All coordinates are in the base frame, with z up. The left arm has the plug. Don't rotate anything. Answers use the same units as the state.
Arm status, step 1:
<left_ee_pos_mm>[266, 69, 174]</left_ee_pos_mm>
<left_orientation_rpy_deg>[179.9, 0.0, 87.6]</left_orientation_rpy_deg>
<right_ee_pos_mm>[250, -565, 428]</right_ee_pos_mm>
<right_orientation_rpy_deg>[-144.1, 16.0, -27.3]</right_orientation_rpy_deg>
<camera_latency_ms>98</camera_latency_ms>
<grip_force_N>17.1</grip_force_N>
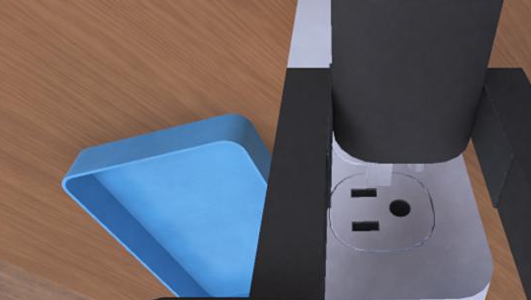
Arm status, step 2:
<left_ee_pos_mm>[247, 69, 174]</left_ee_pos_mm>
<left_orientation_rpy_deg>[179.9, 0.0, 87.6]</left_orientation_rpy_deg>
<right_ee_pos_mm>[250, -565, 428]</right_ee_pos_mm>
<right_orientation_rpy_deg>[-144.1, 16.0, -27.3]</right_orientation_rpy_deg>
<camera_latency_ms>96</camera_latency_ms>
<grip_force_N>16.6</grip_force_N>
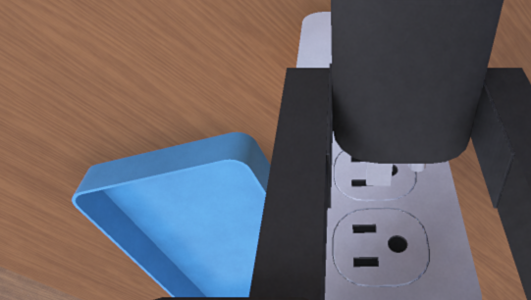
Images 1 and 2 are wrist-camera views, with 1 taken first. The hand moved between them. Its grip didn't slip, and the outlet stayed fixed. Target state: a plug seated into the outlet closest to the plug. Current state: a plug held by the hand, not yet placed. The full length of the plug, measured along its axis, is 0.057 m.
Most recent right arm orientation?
[-144.1, 16.0, -27.3]
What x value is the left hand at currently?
247
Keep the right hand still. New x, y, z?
[250, -565, 428]
